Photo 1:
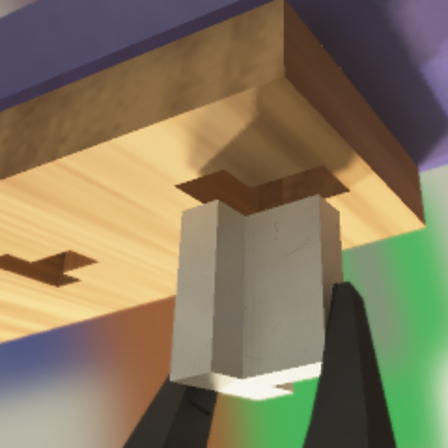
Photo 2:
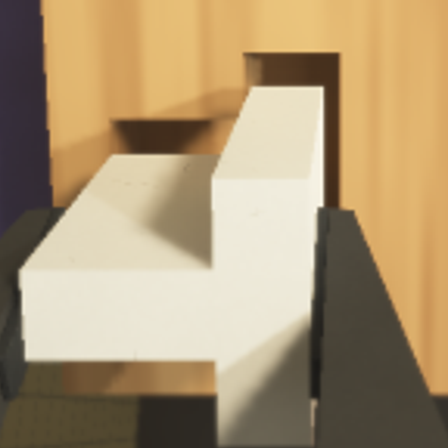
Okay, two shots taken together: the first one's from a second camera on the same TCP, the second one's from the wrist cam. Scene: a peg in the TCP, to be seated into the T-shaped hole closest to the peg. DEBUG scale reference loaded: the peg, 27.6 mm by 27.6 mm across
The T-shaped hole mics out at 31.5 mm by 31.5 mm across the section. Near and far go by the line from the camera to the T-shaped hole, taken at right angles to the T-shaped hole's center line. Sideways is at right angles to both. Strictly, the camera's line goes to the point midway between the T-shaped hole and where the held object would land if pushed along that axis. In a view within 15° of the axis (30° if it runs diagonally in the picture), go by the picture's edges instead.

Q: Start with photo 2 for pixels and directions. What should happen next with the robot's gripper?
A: It's lined up and straight, so slide it straight in.
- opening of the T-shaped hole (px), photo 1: [277, 197]
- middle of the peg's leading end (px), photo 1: [275, 219]
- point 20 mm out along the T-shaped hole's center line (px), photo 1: [277, 277]
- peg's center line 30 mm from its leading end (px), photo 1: [275, 349]
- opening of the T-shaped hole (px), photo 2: [225, 164]
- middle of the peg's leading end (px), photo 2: [218, 188]
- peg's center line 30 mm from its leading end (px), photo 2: [177, 288]
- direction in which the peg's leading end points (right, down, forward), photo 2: [0.00, -0.17, 0.99]
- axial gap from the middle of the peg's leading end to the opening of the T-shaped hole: 6 mm
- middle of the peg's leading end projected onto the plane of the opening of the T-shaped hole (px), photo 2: [224, 172]
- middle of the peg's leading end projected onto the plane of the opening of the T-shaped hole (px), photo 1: [275, 194]
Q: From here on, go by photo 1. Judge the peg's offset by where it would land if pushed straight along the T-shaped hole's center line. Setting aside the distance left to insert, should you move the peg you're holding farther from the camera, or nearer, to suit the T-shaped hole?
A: Farther
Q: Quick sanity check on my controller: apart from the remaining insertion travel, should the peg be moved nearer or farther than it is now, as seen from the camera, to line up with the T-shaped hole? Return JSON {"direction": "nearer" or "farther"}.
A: {"direction": "farther"}
